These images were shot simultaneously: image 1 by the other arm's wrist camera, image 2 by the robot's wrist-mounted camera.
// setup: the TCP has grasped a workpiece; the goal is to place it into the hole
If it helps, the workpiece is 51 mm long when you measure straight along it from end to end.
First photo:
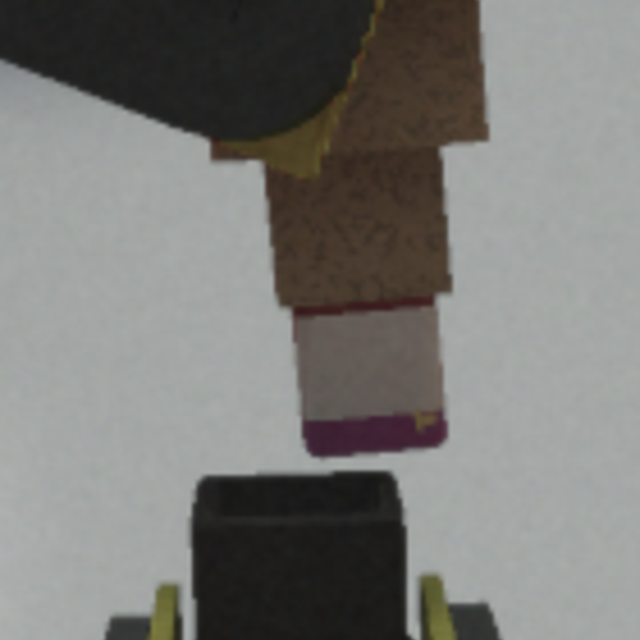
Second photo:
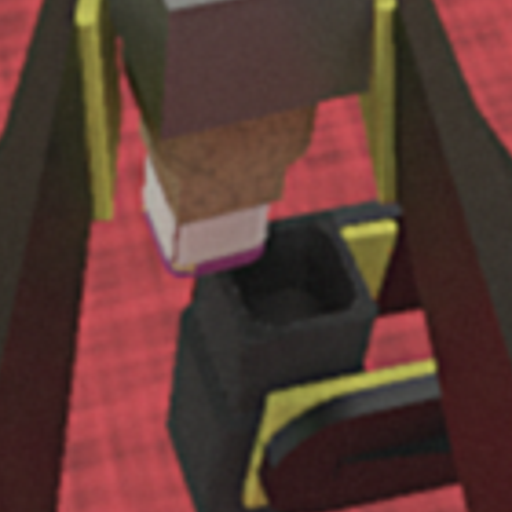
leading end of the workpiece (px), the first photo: (374, 443)
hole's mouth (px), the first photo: (297, 494)
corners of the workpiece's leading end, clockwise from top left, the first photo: (305, 439), (434, 427), (447, 447), (310, 460)
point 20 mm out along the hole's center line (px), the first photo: (288, 227)
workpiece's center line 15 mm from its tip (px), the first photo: (357, 252)
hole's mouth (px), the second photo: (290, 272)
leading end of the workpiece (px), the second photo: (203, 231)
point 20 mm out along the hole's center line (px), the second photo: (314, 146)
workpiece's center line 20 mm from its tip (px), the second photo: (214, 113)
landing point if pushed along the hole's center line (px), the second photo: (201, 243)
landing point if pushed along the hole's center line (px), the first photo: (375, 468)
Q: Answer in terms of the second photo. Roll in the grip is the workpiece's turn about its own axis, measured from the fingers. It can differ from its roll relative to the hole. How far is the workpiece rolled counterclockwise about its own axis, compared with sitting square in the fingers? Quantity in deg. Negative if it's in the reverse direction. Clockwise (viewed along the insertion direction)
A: 17
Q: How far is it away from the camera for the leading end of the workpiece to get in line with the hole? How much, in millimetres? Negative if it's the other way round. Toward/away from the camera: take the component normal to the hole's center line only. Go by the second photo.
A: -2.0
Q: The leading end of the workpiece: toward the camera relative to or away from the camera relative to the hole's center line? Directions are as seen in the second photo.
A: away
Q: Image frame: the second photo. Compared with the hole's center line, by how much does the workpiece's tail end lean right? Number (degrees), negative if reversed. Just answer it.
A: -1
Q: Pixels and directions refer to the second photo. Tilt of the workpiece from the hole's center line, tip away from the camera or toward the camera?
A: away
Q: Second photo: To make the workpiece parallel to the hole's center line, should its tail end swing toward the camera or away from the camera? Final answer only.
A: away
